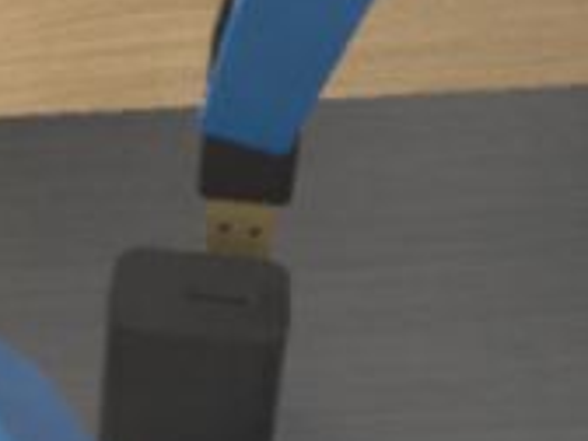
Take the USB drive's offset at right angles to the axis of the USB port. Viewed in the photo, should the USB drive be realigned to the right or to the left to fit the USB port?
Left
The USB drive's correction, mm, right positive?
-2.1 mm
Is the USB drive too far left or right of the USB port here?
right
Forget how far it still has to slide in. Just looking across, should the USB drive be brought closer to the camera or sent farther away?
closer
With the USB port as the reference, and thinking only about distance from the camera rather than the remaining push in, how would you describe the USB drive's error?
Further from the camera than the target
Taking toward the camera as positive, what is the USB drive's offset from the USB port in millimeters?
-4.6 mm
